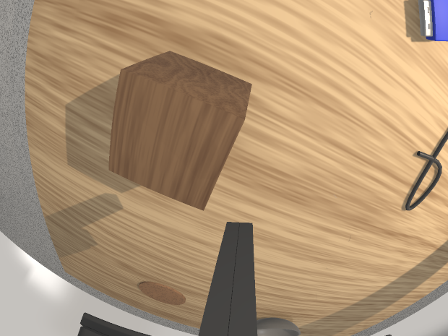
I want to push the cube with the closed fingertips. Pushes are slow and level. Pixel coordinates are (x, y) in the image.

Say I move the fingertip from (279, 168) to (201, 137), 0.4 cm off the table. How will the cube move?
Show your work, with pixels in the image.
In the image, it goes mostly left.
The center of mass is at (182, 123). Projected to the push's height, it's at (194, 107).
The push's line passes below the center of mass.
Pushing left, below the center of mass, turns it clockwise.
Answer: It slides, and turns clockwise by about 25° (seen from above).
